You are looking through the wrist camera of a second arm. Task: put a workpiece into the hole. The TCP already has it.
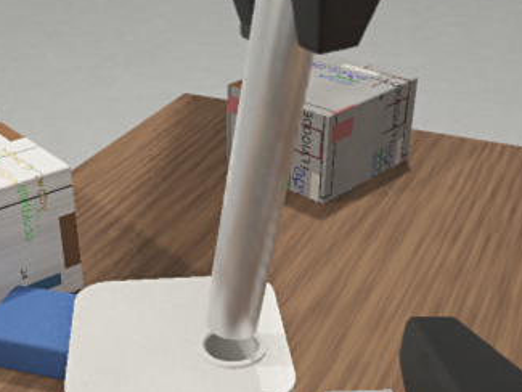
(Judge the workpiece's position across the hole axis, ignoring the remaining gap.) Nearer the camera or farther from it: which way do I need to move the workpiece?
Farther from it.
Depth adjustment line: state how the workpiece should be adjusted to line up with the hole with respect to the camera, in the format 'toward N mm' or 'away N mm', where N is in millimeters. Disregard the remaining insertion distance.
away 1.7 mm
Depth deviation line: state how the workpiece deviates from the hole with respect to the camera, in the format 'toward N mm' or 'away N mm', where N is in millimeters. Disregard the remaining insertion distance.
toward 1.7 mm
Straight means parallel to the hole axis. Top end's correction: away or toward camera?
away
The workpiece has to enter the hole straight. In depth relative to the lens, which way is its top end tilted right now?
Toward the lens
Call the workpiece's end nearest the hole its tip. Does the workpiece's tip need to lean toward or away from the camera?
It needs to lean toward the camera.
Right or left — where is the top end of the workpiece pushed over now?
It is pushed over to the right.
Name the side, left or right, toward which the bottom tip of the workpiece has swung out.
left
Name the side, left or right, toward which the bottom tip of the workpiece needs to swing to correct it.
right
